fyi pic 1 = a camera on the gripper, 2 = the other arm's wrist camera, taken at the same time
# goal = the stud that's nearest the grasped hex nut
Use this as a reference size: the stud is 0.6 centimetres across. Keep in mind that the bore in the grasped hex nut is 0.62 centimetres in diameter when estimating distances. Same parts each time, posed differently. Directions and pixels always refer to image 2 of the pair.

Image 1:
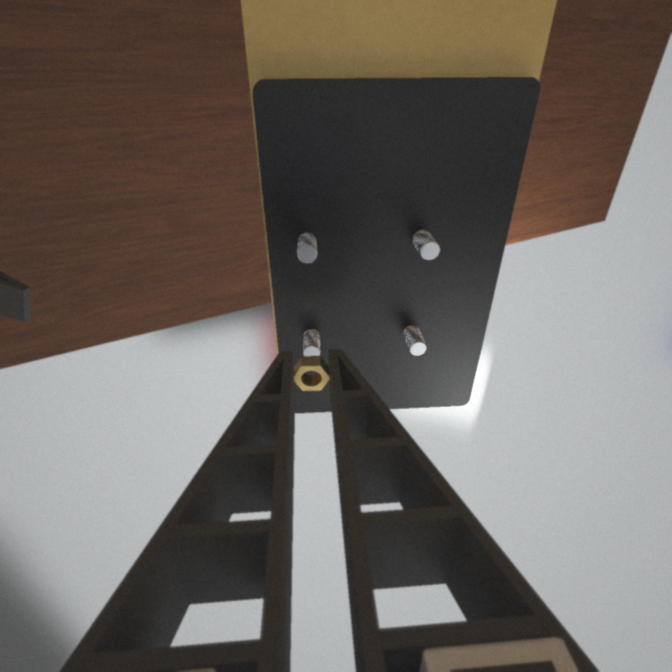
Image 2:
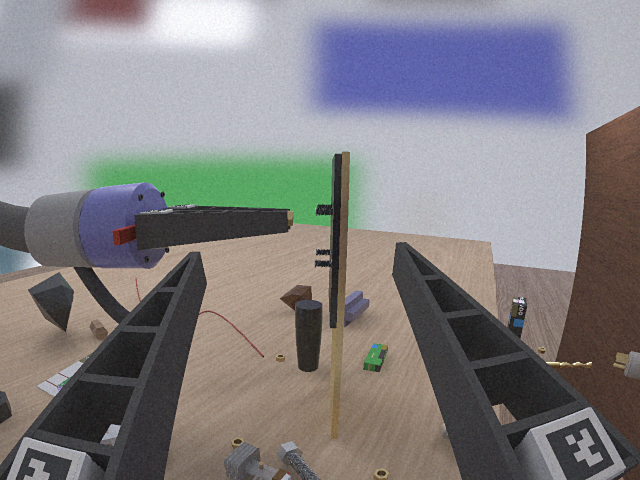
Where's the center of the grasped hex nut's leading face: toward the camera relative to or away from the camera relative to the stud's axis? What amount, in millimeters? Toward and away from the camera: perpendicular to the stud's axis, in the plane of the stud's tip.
away, 0.5 mm

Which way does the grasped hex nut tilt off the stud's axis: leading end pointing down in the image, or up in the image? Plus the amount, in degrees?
down, 4 degrees
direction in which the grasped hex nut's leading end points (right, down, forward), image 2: [1.00, 0.09, 0.02]

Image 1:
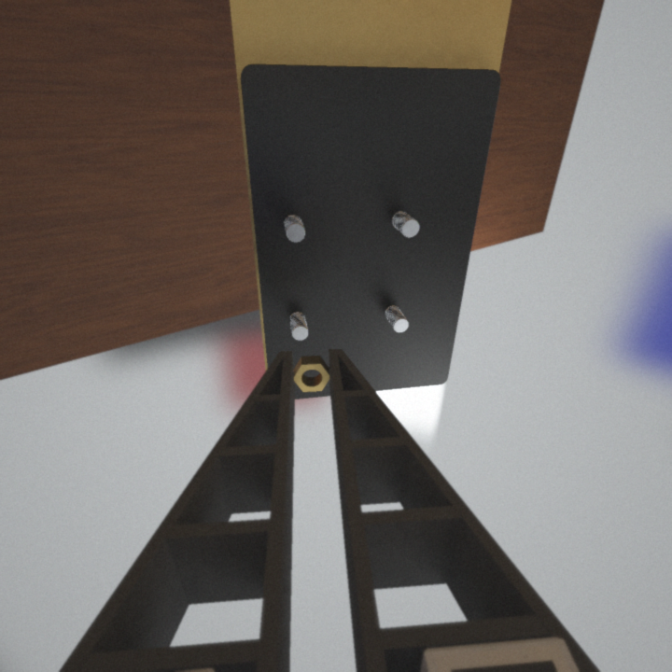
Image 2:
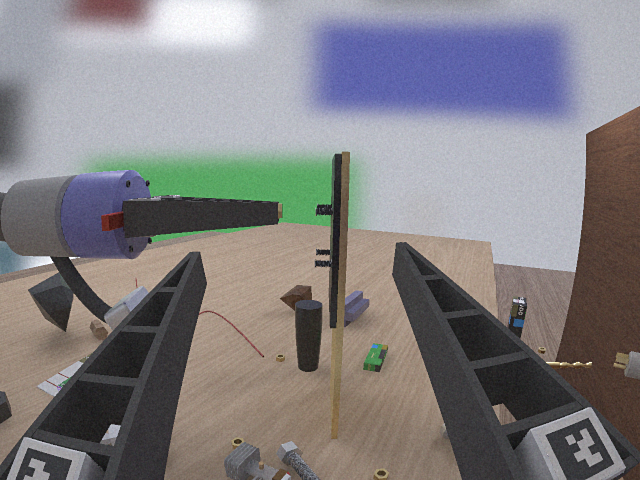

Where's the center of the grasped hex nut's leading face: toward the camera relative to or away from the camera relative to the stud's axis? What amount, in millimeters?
away, 1.3 mm

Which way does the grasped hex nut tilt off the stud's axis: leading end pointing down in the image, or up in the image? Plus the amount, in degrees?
up, 1 degree
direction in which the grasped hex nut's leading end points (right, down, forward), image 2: [1.00, -0.01, 0.08]
